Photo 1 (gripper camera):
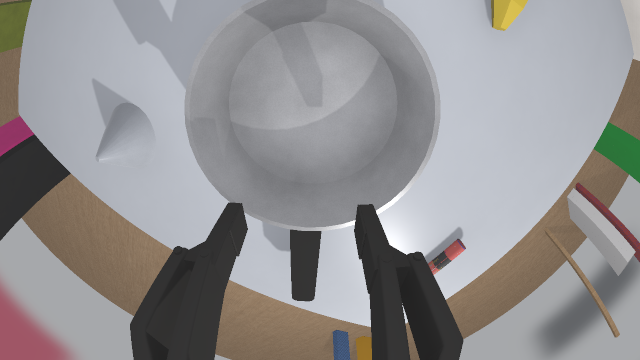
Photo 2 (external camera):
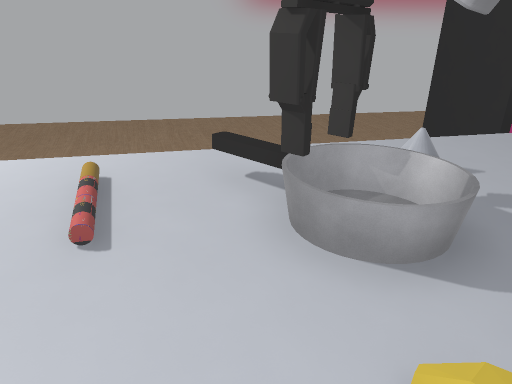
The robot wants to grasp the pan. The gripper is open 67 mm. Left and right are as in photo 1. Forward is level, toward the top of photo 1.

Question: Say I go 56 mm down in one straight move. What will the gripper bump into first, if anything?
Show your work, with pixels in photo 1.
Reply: Path of the gripper's tip: (299, 218) to (304, 173)
Height above the table: 54 mm to -2 mm
After 9 mm, a finger hits the pan at (248, 213).
Answer: The pan
